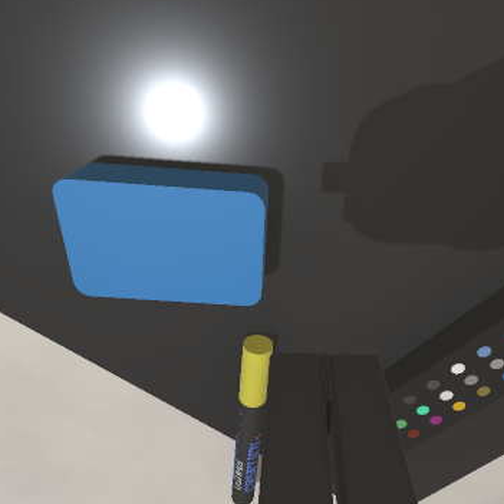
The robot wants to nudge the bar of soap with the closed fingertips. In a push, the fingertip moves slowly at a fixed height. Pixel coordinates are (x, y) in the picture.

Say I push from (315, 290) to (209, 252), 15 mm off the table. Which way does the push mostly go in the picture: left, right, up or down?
left

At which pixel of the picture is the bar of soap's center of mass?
(171, 235)

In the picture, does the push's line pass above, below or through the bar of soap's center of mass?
Through it

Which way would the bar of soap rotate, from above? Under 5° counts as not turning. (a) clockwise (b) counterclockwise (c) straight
c
